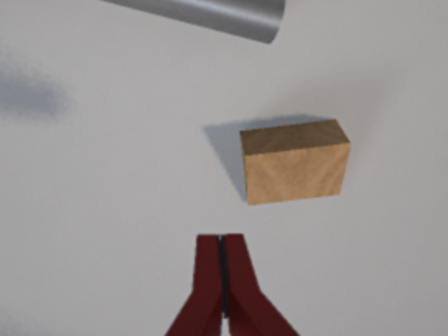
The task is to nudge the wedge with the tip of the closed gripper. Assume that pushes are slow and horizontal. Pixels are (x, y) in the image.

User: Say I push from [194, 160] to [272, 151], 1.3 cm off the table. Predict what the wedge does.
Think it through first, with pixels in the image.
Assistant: In the image, it goes mostly right.
The center of mass is at [292, 161]. Projected to the push's height, it's at [294, 166].
The push's line passes above the center of mass.
Pushing right, above the center of mass, turns it clockwise.
Answer: It slides, and turns clockwise by about 15° (seen from above).
